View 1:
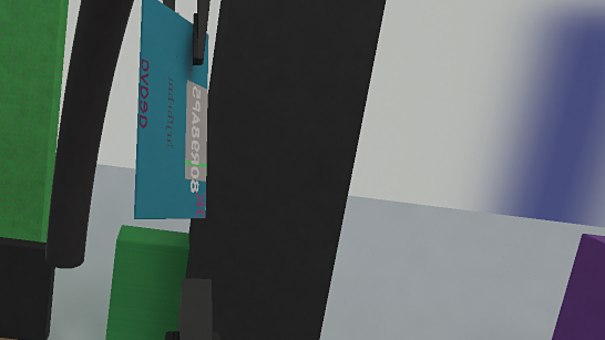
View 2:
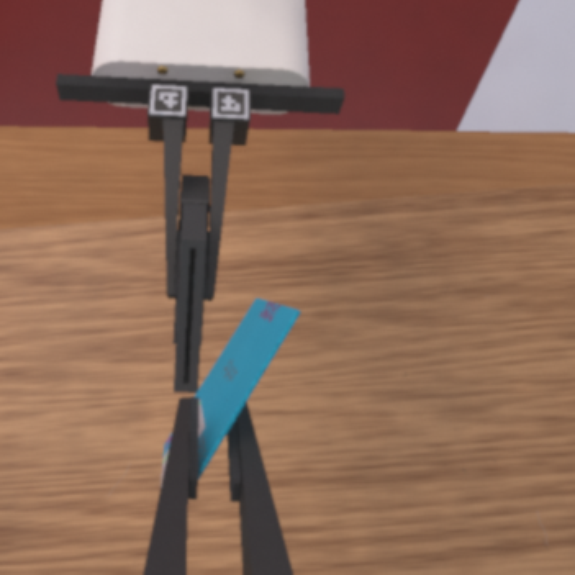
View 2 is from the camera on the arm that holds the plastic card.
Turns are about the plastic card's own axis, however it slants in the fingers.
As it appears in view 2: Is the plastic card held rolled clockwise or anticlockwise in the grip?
Clockwise
